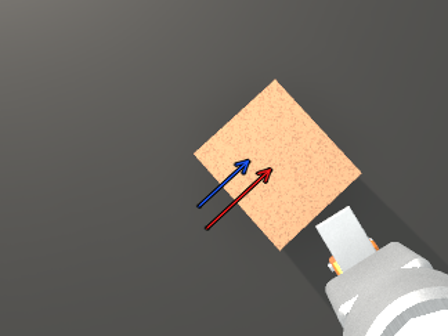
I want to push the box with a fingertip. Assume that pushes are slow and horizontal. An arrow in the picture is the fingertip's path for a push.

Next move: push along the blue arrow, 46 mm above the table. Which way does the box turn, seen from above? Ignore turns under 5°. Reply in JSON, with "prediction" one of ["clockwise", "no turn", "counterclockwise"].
{"prediction": "clockwise"}
